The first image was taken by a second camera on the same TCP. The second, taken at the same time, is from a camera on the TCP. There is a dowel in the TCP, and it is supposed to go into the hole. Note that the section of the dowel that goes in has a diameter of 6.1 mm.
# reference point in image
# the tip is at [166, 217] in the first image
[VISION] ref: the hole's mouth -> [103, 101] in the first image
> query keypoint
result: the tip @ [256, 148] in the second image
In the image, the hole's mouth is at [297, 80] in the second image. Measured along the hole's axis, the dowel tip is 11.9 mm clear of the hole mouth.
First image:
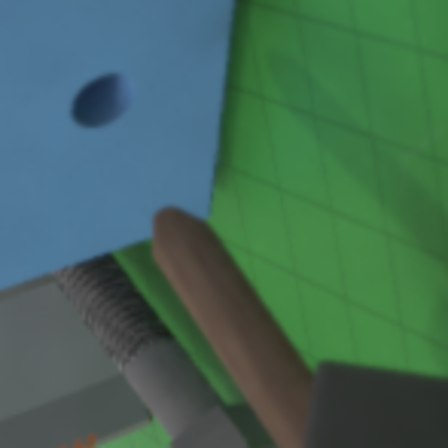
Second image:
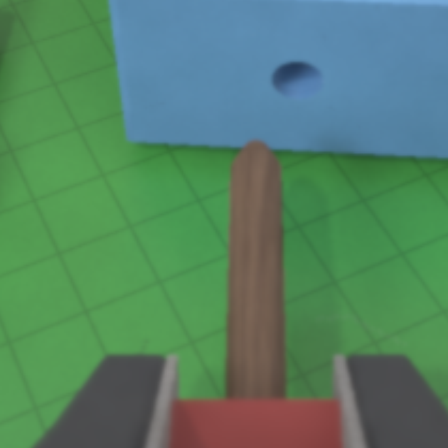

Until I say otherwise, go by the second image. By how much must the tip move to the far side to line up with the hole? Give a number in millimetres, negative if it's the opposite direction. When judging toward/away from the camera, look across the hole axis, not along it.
-0.3
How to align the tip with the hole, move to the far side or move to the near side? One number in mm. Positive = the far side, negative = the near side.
-0.3
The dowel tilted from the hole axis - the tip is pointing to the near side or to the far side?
far side
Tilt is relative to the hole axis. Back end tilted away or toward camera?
toward
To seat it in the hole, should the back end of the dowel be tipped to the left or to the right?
left
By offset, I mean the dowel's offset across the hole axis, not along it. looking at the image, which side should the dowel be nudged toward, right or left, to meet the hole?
right
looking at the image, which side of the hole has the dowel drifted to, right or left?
left
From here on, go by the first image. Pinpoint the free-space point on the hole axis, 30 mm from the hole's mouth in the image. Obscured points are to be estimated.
[274, 321]
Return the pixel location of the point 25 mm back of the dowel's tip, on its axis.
[291, 402]
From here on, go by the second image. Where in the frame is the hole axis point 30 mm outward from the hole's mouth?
[284, 274]
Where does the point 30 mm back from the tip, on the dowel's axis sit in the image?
[256, 352]
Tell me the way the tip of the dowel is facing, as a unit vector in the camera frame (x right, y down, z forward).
[0.00, -0.67, 0.74]
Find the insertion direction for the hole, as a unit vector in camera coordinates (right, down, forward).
[0.07, -0.73, 0.68]
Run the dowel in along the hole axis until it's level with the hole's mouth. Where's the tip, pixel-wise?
[262, 79]
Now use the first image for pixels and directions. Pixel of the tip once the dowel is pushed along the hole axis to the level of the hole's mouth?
[102, 134]
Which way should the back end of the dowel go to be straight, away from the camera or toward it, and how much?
Away from the camera, 6 degrees.
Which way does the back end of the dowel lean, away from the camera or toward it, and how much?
Toward the camera, 6 degrees.
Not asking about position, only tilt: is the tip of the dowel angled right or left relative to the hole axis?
right
